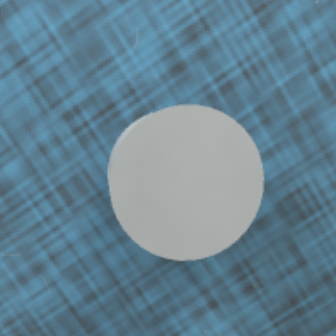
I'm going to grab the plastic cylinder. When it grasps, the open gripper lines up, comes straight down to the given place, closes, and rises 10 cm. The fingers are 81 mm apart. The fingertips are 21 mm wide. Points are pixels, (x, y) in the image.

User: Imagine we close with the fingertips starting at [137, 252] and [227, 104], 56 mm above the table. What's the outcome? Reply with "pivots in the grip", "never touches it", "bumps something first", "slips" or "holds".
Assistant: holds
